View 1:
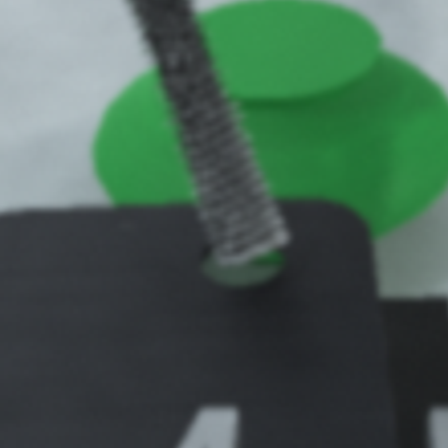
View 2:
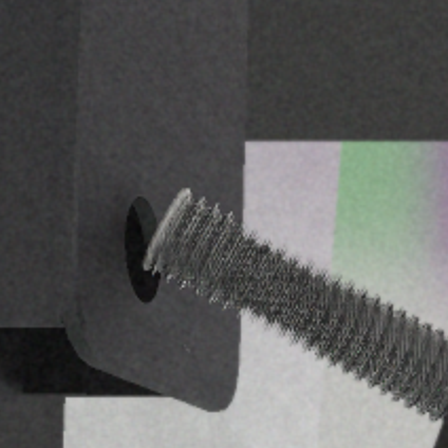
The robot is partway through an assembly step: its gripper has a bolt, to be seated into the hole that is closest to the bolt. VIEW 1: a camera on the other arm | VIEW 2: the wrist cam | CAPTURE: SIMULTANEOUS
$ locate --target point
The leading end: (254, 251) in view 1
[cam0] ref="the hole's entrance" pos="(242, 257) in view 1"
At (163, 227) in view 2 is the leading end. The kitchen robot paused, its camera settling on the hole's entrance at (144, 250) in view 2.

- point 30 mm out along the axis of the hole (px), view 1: (230, 92)
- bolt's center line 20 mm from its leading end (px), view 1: (208, 130)
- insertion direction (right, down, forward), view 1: [0.02, 0.86, 0.52]
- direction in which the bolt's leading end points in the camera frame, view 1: [0.34, 0.94, 0.08]
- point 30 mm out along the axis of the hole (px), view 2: (380, 250)
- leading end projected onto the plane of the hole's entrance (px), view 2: (139, 227)
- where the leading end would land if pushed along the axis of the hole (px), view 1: (255, 266)
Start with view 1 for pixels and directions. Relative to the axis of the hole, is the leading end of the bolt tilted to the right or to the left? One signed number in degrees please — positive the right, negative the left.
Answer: 16
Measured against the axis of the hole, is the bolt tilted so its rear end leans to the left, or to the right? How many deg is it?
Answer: left, 16°
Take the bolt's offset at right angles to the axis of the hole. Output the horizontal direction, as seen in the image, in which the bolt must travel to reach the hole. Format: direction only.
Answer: left
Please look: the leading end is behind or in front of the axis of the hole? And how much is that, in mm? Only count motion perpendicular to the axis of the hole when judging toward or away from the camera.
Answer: in front, 2.5 mm
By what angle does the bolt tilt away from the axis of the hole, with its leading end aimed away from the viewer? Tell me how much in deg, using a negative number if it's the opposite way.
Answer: -28
